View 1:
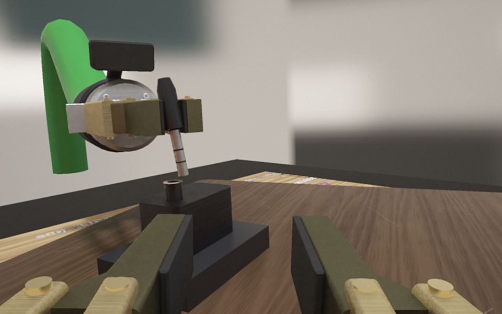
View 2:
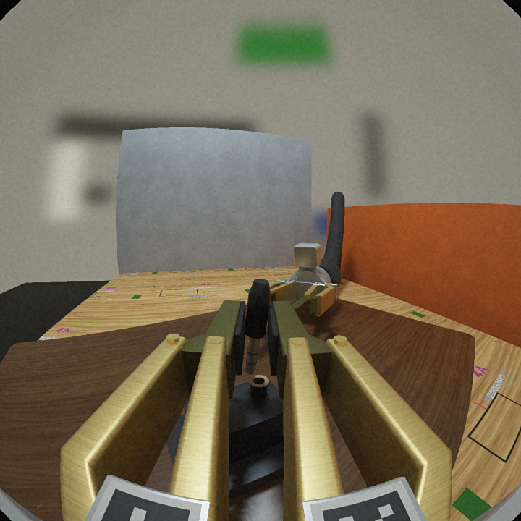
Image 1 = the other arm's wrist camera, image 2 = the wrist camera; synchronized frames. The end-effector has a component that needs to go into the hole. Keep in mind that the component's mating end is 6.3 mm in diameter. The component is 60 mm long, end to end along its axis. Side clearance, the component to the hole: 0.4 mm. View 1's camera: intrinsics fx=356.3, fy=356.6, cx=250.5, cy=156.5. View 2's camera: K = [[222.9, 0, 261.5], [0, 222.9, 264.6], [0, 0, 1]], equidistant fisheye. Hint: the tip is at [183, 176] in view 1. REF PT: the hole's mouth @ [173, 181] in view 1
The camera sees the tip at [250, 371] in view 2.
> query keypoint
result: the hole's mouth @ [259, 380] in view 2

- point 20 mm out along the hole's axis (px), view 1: [170, 149]
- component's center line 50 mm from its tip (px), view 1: [167, 95]
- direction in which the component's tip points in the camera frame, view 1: [0.18, 0.98, 0.11]
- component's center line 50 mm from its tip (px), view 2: [259, 300]
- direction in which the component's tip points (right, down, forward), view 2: [-0.12, 0.96, 0.27]
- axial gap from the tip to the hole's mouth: 3.1 mm
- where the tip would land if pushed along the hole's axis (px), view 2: [250, 375]
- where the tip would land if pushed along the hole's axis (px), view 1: [184, 181]
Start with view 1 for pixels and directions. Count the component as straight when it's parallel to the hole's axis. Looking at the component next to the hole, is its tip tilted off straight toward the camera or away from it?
Its tip is tilted off toward the camera.
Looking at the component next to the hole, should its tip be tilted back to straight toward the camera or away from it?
Its tip should be tilted back away from the camera.
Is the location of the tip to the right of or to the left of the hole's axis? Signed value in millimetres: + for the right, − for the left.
6.8
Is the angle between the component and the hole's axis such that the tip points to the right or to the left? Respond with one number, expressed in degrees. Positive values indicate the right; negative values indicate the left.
7
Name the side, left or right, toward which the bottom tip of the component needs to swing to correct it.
left
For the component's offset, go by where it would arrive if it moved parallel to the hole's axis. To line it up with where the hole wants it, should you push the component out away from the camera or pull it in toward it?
Push out
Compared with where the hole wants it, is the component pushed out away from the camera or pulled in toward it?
Pulled in
